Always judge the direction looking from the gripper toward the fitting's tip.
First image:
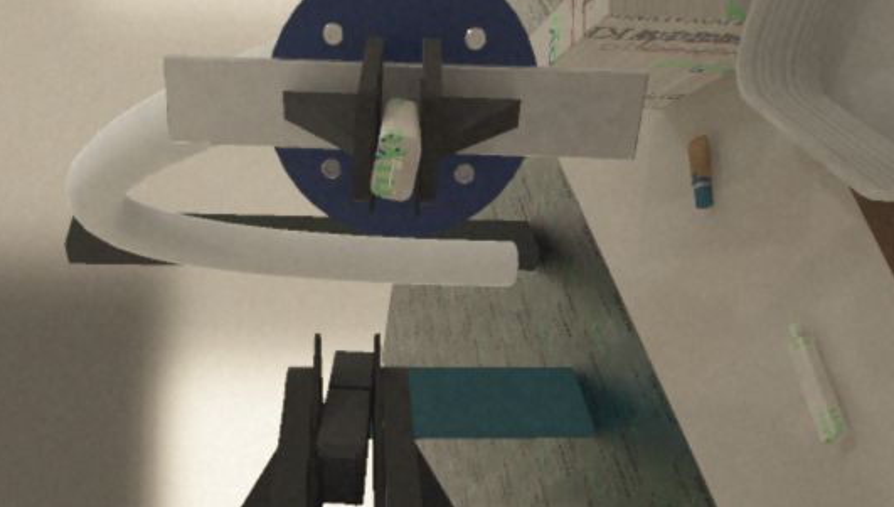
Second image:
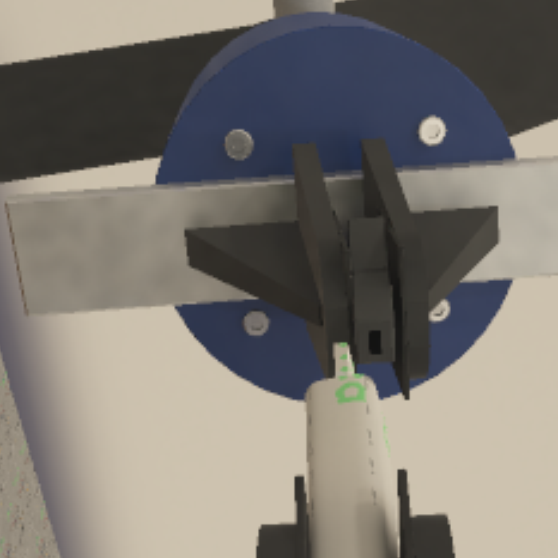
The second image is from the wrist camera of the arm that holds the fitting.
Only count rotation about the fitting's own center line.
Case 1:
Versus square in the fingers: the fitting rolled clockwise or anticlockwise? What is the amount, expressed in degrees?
9° anticlockwise
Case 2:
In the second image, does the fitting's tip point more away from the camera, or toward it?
Away
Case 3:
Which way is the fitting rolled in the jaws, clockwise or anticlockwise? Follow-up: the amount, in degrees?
9° anticlockwise
